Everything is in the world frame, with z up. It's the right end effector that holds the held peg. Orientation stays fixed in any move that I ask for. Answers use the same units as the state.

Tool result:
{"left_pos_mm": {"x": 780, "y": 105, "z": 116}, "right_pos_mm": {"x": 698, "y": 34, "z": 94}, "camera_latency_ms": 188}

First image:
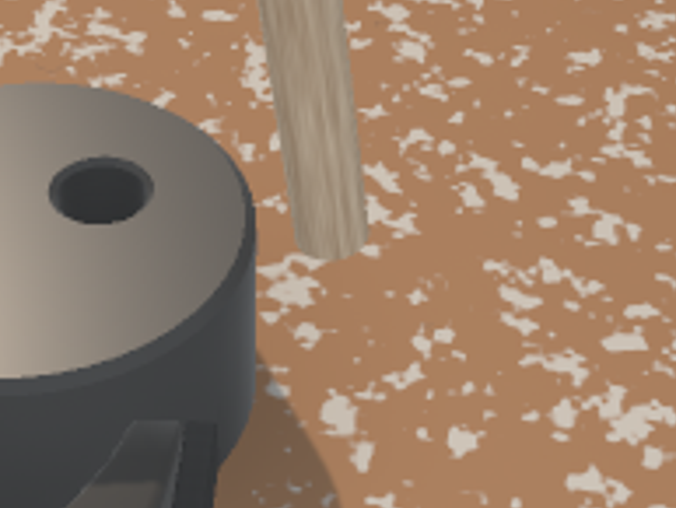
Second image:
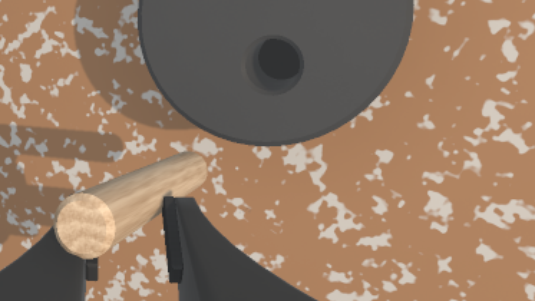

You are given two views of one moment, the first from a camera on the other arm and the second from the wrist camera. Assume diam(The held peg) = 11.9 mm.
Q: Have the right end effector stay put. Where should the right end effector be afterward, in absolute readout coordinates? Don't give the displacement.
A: {"x": 698, "y": 34, "z": 94}

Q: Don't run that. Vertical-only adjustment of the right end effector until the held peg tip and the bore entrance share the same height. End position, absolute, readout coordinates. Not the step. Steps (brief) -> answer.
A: Now at {"x": 698, "y": 34, "z": 94}
Move by {"x": 0, "y": 0, "z": -1}
x: 698 + 0 = 698
y: 34 + 0 = 34
z: 94 - 1 = 93
=> {"x": 698, "y": 34, "z": 93}
